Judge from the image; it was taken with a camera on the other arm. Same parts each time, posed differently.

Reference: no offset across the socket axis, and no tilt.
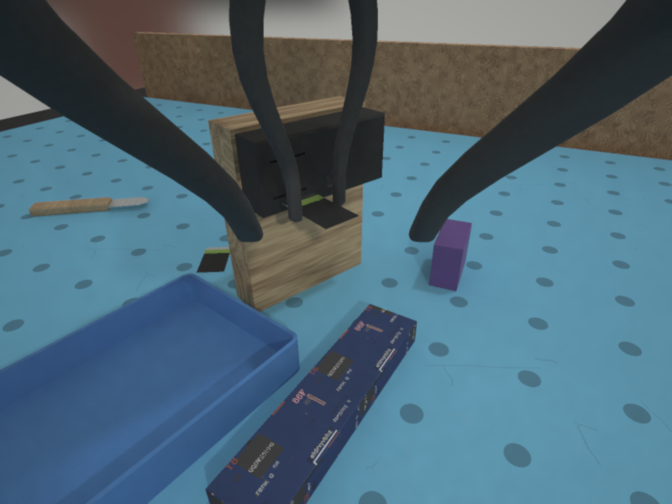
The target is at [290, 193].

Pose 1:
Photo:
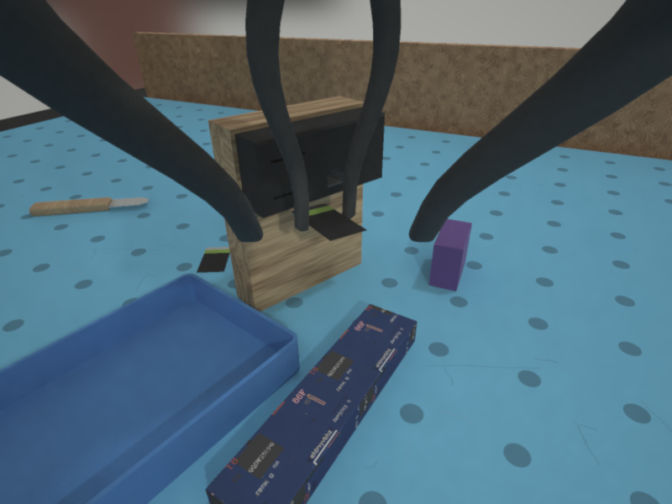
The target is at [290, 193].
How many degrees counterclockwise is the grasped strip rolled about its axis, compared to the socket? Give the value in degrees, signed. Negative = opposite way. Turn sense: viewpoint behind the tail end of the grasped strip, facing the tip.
-3
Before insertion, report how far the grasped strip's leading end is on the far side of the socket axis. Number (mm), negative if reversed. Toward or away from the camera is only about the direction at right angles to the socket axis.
1.6
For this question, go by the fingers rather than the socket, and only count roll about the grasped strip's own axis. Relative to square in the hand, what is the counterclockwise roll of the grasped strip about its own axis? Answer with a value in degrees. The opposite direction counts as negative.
0
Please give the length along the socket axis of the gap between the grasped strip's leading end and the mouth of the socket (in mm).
17.4 mm

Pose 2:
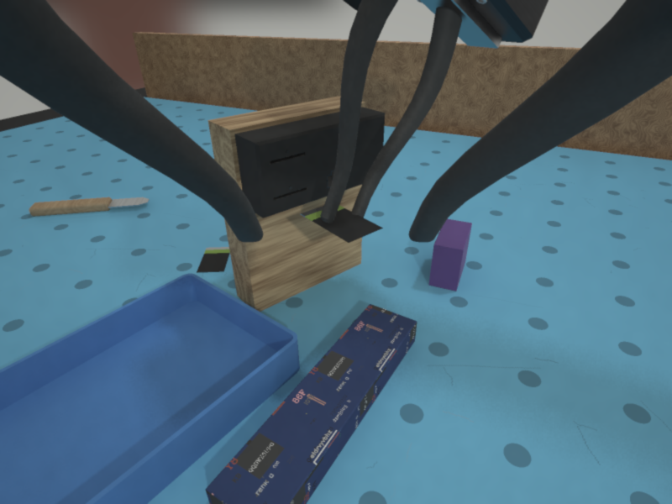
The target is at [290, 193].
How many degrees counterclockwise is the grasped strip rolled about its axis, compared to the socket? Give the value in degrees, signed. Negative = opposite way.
0
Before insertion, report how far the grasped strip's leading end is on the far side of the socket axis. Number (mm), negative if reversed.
-0.3
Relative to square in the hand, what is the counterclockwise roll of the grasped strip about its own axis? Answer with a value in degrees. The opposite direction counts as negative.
28
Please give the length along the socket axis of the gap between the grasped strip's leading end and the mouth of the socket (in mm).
26.2 mm

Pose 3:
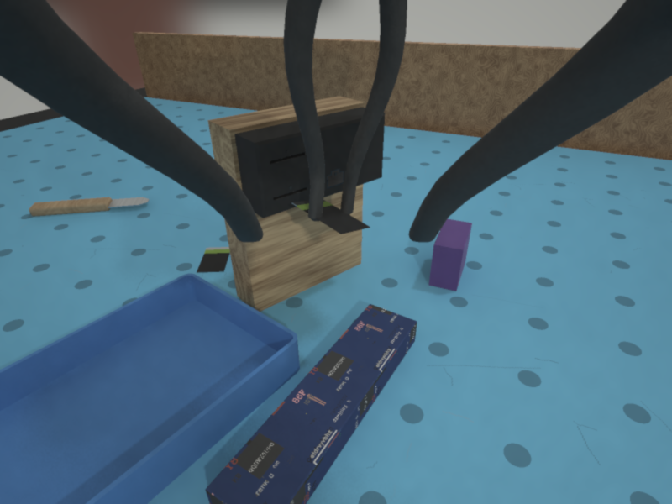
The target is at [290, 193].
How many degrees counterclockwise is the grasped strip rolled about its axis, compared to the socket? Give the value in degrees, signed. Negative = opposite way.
-12
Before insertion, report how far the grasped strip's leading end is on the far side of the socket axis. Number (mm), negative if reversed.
1.6
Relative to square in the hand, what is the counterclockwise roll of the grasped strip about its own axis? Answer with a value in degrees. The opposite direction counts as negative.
-3
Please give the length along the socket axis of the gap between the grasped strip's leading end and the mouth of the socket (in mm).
13.9 mm

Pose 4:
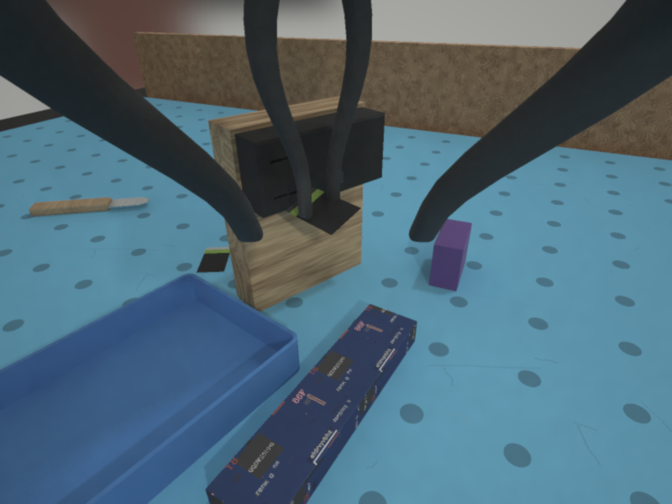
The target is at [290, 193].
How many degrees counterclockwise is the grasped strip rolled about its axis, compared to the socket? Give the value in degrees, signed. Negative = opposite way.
21
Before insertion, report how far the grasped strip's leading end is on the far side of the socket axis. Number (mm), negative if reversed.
0.3
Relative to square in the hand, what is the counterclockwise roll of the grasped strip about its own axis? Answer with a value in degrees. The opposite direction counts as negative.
21
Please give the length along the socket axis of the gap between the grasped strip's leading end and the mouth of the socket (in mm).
8.9 mm

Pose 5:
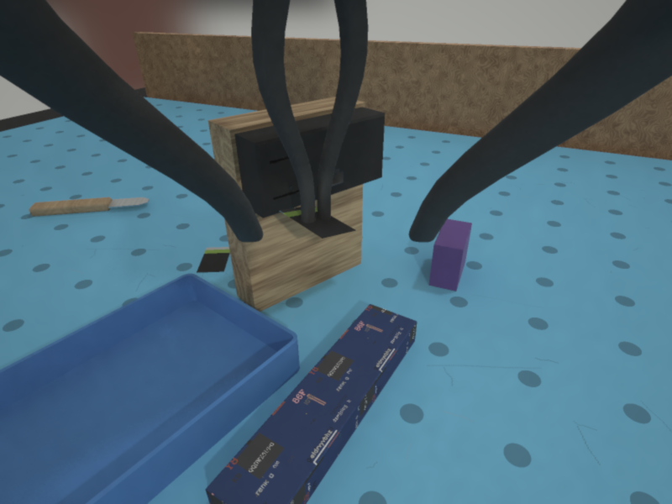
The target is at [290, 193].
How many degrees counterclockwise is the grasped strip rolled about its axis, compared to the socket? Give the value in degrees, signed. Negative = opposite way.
-8
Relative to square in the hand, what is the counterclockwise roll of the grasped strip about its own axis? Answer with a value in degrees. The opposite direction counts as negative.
-8
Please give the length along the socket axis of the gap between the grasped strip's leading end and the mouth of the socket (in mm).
10.4 mm

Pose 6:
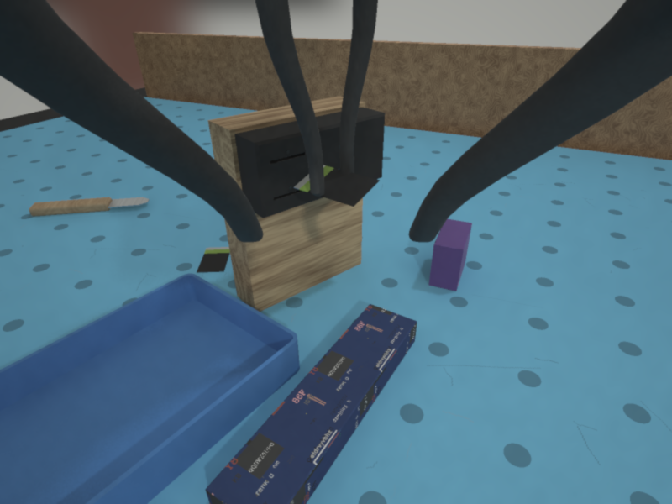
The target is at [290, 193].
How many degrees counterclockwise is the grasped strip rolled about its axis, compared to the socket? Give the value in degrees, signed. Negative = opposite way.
16
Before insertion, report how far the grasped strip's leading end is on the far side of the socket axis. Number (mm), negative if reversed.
-10.0
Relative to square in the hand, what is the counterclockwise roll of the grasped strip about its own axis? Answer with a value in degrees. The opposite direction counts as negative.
17
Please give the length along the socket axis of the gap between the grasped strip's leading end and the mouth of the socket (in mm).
18.1 mm
